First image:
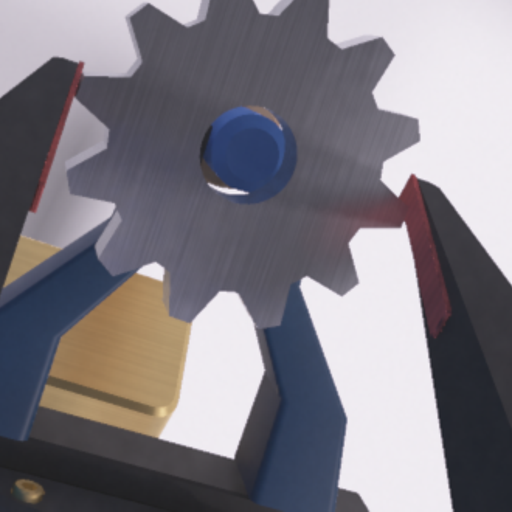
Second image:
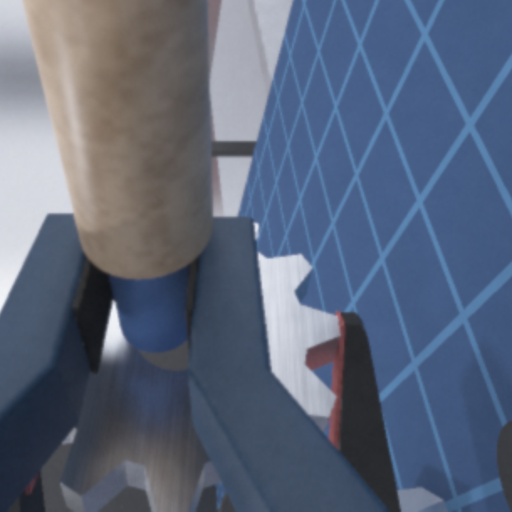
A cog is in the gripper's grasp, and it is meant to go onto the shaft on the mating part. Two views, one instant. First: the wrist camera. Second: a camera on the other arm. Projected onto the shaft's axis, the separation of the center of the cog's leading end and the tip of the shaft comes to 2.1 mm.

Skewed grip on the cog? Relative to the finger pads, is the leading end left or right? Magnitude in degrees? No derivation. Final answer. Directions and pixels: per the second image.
right, 3°

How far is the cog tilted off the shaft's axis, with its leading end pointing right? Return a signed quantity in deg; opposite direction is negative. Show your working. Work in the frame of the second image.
Leading end at (179,327)
10 mm back along its center line: (179,360)
If it were straight, that would be at (182,359)
The difference has a component of 3.4 px left
At about 5.88 px/mm, that's 3.4 / 5.88 = 0.6 mm
Its back end leans asin(0.6 / 10) = 3° that way, so its leading end points right
Answer: +3
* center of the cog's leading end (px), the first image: (238,147)
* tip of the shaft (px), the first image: (252,154)
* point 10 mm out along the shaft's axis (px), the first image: (262,162)
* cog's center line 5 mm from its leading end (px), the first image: (244,152)
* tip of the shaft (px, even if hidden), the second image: (160,322)
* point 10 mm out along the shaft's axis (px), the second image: (164,356)
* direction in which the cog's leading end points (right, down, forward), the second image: [0.07, -0.80, -0.59]
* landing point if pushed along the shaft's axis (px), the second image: (178,319)
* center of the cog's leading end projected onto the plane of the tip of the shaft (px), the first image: (236,146)

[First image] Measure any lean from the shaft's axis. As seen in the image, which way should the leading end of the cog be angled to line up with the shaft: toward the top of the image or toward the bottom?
bottom

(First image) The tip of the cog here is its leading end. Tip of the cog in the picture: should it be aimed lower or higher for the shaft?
lower
